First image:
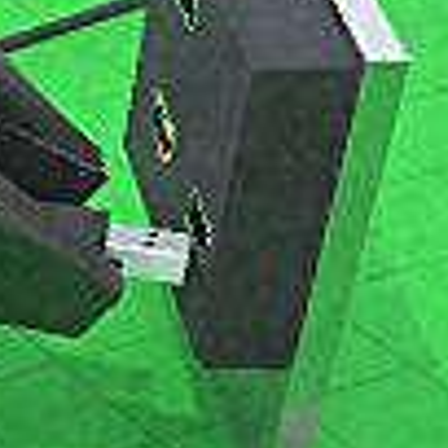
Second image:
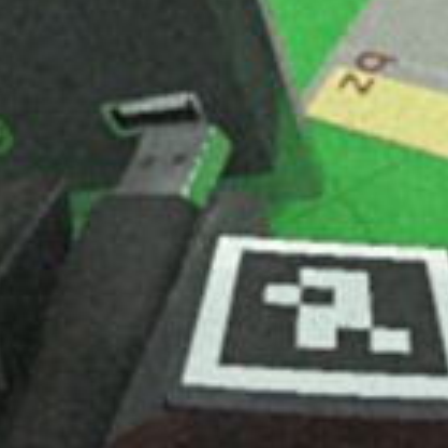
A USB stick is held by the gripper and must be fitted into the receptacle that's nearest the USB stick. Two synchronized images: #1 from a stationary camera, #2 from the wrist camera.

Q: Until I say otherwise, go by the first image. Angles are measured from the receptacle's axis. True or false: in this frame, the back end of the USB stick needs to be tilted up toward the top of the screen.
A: False
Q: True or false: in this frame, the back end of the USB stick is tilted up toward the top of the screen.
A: True
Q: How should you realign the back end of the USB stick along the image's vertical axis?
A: Tilt it down
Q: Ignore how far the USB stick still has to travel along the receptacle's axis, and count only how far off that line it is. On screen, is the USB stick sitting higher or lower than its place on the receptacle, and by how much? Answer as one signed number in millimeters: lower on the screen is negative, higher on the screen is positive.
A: -5 mm
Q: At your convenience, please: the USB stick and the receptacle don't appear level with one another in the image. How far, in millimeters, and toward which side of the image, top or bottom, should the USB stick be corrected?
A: Toward the top, 5 mm
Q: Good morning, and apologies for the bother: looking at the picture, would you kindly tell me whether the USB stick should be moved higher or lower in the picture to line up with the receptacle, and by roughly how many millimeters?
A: Higher, by 5 mm
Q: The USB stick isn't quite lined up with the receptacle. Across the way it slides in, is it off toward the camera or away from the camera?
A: toward
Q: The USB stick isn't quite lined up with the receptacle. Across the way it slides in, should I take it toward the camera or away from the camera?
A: away
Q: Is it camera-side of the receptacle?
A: Yes.
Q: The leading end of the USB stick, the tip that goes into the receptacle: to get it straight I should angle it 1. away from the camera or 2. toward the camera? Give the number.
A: 1
